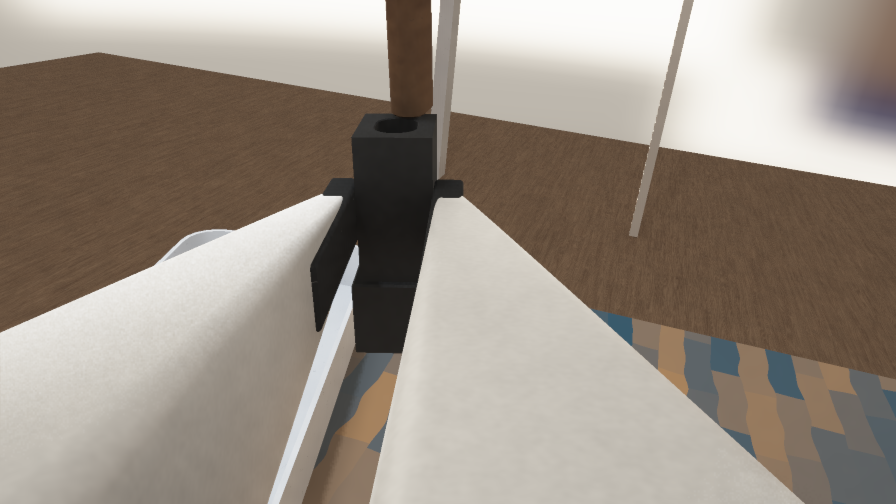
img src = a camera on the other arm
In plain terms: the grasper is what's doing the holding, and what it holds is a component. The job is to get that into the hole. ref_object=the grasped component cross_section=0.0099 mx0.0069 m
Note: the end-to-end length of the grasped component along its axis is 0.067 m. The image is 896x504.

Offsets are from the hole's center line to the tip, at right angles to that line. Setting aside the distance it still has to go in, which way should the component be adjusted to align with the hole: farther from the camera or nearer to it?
Nearer
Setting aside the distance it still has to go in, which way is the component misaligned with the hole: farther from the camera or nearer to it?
Farther
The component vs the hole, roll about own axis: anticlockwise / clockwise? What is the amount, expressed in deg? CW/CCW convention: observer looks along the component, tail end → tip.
Clockwise, 18 deg
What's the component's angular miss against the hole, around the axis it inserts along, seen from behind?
18 degrees clockwise
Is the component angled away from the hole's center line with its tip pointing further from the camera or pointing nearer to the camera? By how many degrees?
Further, 7 deg
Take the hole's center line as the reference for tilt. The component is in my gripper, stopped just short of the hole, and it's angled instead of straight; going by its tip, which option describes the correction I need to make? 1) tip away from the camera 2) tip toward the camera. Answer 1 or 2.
2
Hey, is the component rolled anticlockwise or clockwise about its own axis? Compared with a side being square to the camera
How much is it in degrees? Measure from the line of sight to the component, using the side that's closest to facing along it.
Clockwise, 23 deg
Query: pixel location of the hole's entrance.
(396, 125)
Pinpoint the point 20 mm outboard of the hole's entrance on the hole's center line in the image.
(392, 7)
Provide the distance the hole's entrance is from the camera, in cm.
12.0 cm
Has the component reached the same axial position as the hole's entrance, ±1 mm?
Yes
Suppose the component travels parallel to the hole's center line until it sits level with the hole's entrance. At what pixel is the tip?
(412, 113)
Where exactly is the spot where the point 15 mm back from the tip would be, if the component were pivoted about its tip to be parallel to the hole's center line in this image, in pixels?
(410, 27)
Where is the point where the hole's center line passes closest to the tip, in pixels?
(396, 121)
